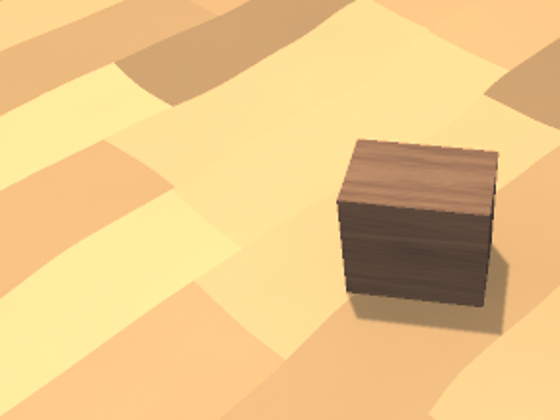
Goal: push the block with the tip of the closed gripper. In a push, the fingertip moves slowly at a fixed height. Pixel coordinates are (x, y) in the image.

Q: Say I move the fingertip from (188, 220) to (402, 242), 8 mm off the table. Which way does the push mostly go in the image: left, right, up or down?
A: right

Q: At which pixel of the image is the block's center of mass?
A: (420, 223)

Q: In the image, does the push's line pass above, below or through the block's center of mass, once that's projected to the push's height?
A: Through it

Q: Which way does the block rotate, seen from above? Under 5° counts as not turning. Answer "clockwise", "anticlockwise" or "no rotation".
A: no rotation
